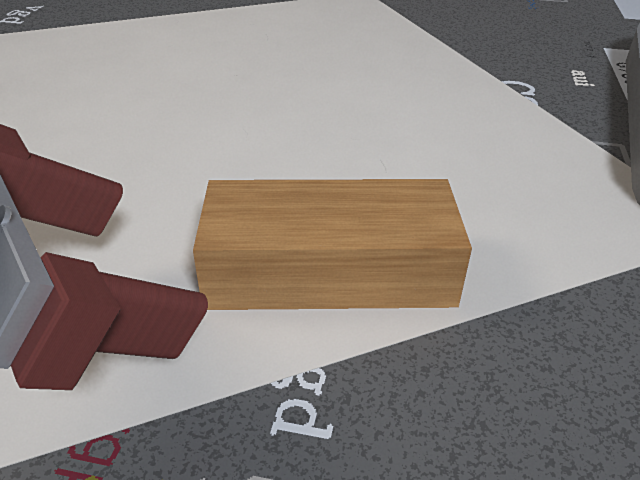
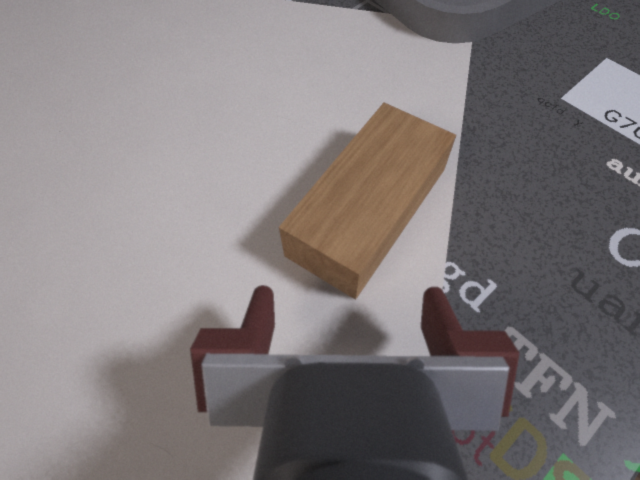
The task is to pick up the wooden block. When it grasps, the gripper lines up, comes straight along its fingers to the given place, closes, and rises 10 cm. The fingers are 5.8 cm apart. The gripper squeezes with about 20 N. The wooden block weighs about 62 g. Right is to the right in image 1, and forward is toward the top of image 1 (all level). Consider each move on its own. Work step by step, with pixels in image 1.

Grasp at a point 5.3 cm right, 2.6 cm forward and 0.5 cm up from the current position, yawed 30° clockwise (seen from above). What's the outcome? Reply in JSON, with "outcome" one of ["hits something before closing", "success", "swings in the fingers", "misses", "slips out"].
Open fingertips: (305, 158) and (316, 256)
Their height above the table: 3.2 cm
Way in: clear.
The fingers overlap it by 0.6 cm from their tips.
Width at the pads: 4.0 cm
Once gripped, the pads press on it about 5° from head-on.
Weight: about 62 g
Center of mass: (330, 241)
The pads can hold that.
Answer: {"outcome": "success"}

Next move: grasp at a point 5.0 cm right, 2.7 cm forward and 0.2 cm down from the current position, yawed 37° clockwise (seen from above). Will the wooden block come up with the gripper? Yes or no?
Open fingertips: (298, 270) and (308, 171)
Their height above the table: 2.5 cm
Way in: clear.
The fingers overlap it by 1.7 cm from their tips.
Width at the pads: 4.1 cm
Once gripped, the pads press on it head-on.
Weight: about 62 g
Center of mass: (330, 241)
The pads can hold that.
Answer: Yes
